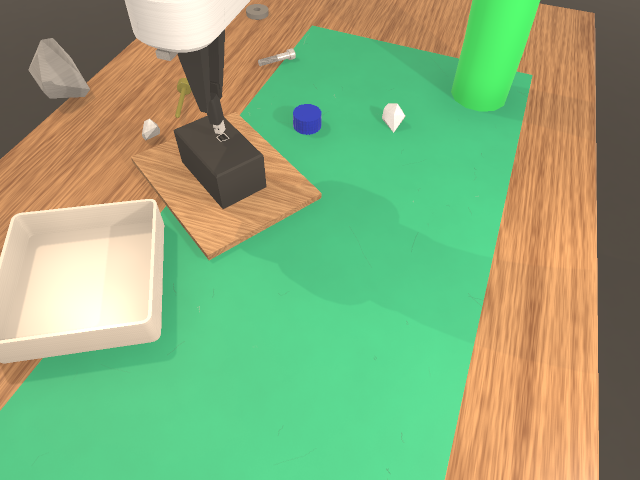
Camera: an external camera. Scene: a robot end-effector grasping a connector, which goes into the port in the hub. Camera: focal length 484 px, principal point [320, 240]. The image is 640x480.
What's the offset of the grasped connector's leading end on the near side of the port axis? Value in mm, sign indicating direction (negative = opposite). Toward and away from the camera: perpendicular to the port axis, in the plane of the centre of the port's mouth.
-1.5
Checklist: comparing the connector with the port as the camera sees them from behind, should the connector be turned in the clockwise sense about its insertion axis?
Yes
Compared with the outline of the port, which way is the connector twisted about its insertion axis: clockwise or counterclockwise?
It's twisted counterclockwise.
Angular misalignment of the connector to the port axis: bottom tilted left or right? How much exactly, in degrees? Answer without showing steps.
right, 4 degrees
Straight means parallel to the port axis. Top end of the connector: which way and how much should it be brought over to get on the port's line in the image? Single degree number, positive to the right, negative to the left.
4°
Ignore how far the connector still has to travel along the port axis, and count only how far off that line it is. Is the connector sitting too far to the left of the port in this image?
Yes
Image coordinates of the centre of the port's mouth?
[222, 137]
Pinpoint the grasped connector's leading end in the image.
[219, 131]
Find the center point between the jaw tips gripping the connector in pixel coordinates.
[211, 103]
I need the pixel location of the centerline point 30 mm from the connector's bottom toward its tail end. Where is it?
[212, 103]
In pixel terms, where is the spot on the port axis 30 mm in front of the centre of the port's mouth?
[217, 110]
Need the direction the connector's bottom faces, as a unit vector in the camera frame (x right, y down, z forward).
[0.03, 0.59, 0.81]
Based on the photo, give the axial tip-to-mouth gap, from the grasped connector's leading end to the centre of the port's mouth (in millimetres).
6.3 mm
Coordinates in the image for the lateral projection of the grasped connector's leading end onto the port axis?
[221, 132]
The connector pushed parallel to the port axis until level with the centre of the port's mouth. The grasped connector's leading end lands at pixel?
[220, 136]
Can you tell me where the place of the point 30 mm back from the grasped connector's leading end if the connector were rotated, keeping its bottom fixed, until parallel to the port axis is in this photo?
[214, 103]
